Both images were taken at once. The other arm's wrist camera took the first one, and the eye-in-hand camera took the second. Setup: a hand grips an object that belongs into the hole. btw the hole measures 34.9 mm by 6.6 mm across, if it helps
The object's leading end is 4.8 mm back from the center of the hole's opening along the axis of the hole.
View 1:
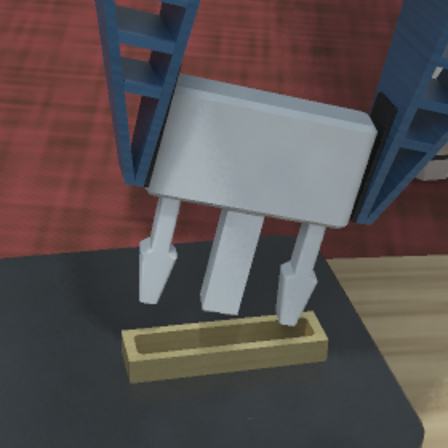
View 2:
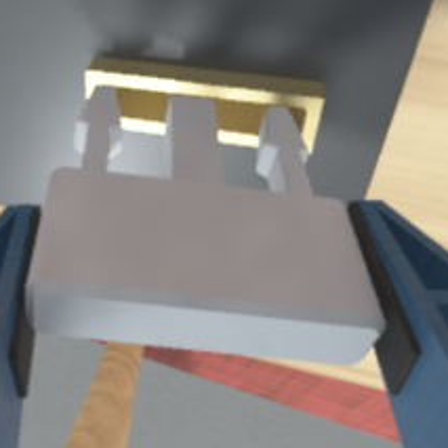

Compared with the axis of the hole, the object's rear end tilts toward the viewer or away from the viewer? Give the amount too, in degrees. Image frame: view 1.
away, 3°

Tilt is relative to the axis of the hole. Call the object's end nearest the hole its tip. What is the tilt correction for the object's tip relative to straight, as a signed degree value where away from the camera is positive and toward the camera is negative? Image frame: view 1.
+3°

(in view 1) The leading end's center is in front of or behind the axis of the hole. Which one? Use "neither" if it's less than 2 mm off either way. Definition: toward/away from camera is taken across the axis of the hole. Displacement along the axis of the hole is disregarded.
behind

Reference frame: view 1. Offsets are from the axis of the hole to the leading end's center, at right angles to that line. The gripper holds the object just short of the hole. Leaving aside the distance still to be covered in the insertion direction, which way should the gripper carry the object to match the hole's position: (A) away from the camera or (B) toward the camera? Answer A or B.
B

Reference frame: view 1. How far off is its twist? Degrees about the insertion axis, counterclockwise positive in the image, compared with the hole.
-8

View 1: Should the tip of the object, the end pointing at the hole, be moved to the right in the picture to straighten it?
Yes

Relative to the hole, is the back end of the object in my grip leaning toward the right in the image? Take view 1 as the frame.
Yes

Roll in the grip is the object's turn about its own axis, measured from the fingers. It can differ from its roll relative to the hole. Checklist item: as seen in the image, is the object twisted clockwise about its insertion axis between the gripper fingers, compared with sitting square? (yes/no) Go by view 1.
Yes

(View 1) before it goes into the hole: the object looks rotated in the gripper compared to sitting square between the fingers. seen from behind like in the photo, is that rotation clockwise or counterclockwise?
clockwise

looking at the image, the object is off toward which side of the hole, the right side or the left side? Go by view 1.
the left side

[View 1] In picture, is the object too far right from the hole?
No
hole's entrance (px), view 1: (225, 335)
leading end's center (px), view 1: (217, 306)
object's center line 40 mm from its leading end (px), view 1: (269, 112)
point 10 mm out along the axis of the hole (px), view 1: (226, 291)
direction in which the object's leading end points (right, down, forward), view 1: [-0.25, 0.83, 0.49]
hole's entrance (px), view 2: (197, 112)
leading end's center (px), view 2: (188, 111)
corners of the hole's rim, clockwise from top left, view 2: (97, 82), (308, 108), (300, 142), (99, 115)
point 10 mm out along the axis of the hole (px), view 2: (187, 146)
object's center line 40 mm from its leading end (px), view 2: (202, 312)
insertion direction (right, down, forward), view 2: [0.25, -0.66, 0.70]
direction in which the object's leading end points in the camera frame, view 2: [0.04, -0.68, 0.73]
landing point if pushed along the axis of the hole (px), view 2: (193, 96)
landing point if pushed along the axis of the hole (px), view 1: (217, 327)

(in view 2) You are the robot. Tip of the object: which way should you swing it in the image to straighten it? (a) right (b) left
a

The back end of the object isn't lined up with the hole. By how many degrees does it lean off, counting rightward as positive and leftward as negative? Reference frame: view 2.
+12°

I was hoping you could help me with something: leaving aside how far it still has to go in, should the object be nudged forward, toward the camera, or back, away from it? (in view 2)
back

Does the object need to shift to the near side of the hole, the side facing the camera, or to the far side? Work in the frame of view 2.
far
